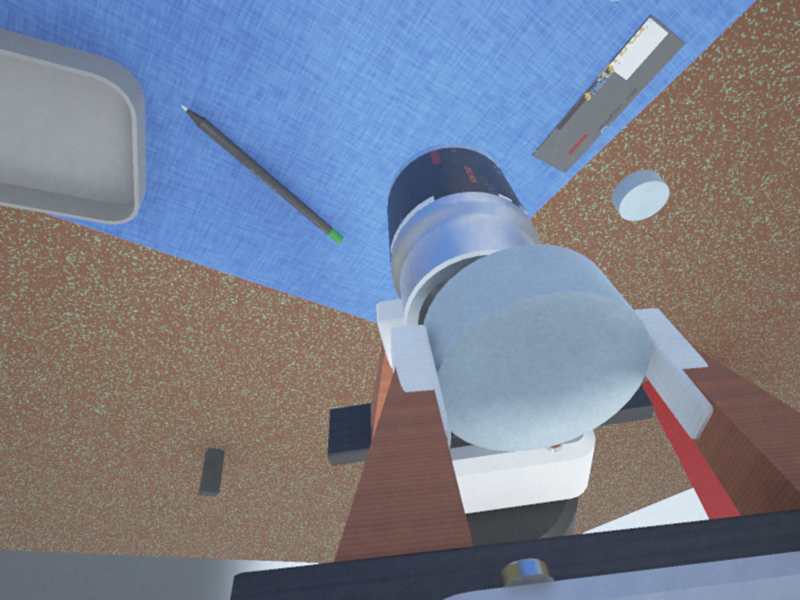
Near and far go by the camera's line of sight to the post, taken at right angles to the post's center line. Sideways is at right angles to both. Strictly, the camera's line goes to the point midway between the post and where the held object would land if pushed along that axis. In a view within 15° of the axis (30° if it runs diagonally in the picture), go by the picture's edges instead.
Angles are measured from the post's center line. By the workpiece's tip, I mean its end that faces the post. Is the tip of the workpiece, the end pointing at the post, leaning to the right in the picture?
No

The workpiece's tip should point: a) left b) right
b

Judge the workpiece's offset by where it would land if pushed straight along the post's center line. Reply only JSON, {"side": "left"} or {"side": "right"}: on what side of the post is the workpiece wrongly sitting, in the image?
{"side": "right"}

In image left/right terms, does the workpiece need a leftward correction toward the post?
Yes

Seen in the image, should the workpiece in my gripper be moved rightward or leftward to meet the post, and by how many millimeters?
Leftward, 5.9 mm
